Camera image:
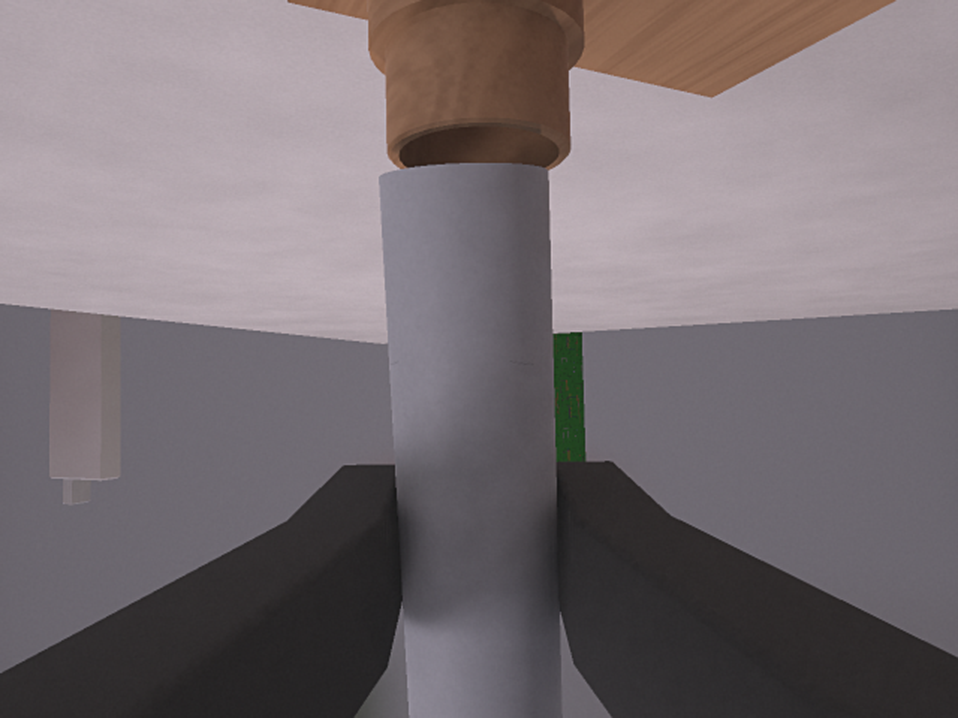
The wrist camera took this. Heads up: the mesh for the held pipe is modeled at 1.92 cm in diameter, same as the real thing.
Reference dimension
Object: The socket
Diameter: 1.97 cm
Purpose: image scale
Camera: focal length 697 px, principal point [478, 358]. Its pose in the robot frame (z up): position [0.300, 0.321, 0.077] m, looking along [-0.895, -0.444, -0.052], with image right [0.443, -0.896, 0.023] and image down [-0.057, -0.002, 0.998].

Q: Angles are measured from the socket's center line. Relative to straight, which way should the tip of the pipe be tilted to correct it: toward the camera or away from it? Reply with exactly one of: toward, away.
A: away
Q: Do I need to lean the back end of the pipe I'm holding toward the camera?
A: Yes.
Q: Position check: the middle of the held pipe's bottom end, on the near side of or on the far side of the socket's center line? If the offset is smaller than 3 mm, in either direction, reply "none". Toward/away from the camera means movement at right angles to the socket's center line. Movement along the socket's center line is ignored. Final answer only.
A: Near side
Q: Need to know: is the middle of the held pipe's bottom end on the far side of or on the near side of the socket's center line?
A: Near side
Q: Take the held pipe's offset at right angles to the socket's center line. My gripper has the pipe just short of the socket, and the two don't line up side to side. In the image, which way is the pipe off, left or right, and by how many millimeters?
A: Left, 2 mm
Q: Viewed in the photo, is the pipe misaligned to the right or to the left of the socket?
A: Left
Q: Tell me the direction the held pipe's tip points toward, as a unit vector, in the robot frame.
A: [0.16, 0.10, -0.98]
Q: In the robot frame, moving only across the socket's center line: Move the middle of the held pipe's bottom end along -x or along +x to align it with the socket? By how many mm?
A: -x, 5 mm
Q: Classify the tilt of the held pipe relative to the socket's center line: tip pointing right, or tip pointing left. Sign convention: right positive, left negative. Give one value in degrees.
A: -1.0
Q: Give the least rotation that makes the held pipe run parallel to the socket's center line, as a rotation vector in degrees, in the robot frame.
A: [-5, 9, 0]
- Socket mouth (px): [479, 156]
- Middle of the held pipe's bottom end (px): [463, 175]
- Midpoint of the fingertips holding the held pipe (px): [478, 525]
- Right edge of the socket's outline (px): [558, 155]
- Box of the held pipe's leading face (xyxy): [378, 162, 548, 186]
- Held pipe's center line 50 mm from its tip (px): [480, 591]
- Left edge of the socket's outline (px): [399, 158]
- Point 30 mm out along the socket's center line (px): [484, 400]
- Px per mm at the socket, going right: 8.1
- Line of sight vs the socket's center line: 70.8°
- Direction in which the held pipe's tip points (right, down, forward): [-0.04, -0.99, -0.13]
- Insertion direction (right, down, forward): [-0.02, -1.00, 0.05]
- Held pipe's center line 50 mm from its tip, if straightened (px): [474, 623]
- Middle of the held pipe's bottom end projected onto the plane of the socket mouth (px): [463, 138]
